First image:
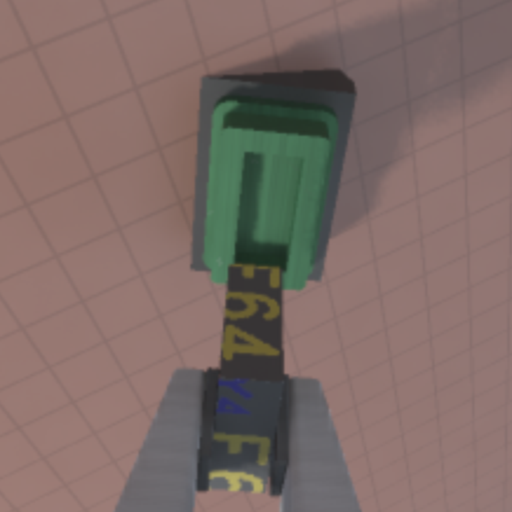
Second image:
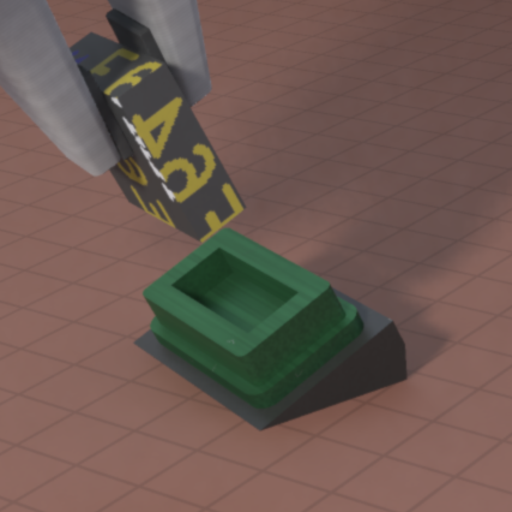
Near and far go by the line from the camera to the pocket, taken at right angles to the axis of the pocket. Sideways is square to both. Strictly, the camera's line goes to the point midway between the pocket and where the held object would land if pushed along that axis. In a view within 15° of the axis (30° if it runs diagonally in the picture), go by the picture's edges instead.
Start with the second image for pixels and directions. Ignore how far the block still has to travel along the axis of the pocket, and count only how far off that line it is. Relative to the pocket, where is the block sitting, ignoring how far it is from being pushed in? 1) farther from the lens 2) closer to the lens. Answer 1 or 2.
2

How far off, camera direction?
8.6 mm too close to the camera.

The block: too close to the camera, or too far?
Too close
